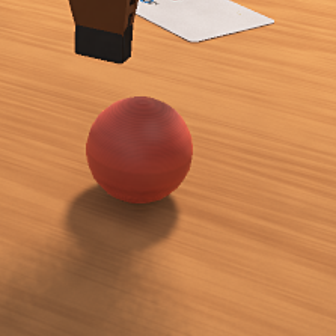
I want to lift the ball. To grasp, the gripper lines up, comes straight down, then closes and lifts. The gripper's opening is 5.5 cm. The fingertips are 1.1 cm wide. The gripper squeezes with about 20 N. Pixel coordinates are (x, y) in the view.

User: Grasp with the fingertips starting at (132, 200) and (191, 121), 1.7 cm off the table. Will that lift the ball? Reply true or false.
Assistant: true
